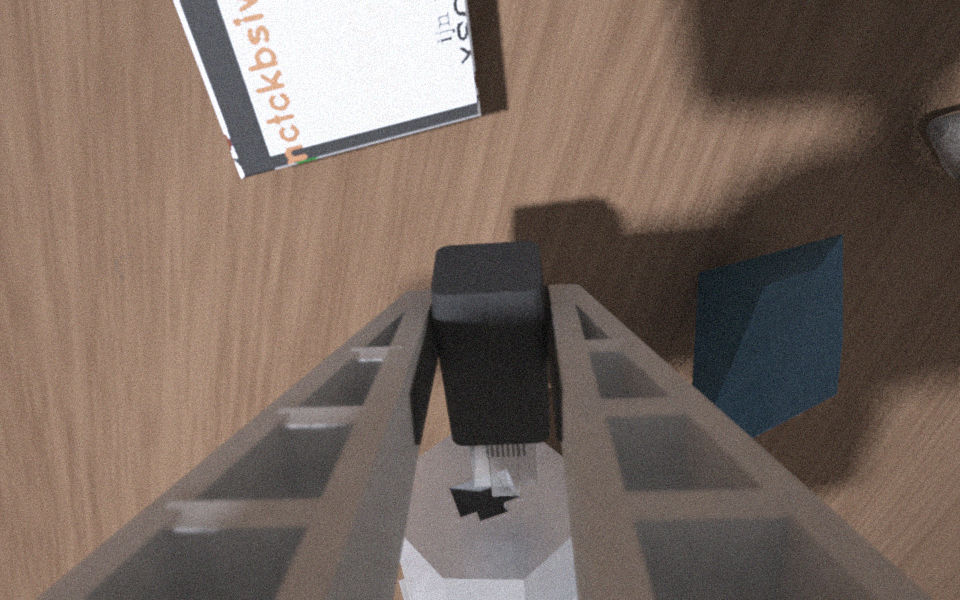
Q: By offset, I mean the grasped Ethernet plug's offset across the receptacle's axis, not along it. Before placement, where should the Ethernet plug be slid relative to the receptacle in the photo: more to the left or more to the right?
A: It should be slid more to the left.
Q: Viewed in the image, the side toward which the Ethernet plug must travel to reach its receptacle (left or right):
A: Left
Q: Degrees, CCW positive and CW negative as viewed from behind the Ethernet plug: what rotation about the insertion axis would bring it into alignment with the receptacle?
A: 20.4°
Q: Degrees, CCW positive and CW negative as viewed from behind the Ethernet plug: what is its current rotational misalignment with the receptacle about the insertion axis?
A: -20.4°
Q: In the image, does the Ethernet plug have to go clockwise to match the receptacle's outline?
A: No.
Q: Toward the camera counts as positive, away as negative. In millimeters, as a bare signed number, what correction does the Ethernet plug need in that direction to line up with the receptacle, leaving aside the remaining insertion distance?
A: -3
